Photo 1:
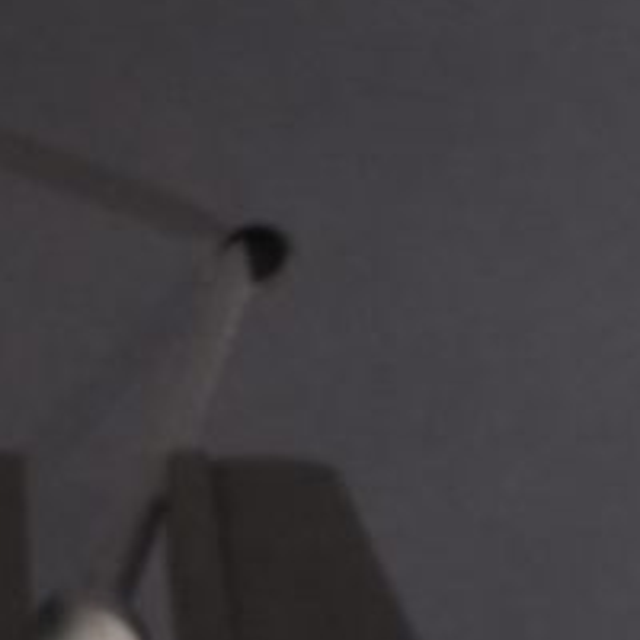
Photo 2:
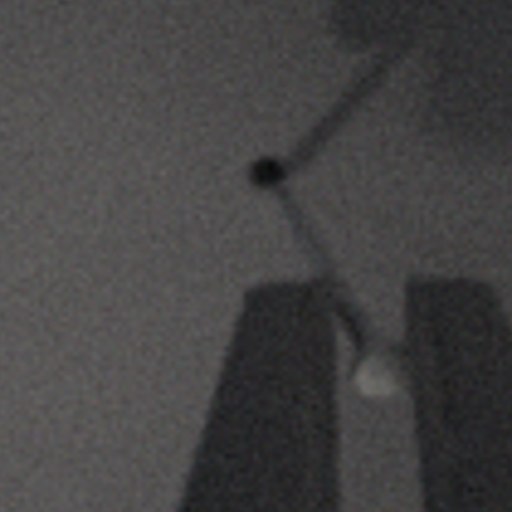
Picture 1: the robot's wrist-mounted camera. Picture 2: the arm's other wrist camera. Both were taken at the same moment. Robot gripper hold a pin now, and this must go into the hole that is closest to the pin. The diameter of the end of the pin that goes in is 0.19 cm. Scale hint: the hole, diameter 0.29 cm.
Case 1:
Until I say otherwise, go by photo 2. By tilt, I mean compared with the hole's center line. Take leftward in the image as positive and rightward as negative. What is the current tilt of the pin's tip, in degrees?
16.3°

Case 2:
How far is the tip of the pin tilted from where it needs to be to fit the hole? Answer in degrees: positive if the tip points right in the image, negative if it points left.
-16.3°

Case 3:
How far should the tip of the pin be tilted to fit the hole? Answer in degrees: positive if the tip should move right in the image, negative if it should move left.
+16.3°

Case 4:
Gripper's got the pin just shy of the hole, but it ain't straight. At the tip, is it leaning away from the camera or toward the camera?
Away

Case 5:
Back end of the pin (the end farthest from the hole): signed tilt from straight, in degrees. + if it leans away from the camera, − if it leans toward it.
-3.4°

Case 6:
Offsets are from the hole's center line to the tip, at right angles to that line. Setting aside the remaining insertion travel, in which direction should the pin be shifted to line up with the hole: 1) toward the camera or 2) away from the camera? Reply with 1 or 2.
1

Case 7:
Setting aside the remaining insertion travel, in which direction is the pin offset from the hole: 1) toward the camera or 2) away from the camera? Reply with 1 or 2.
2

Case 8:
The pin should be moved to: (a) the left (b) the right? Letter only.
a
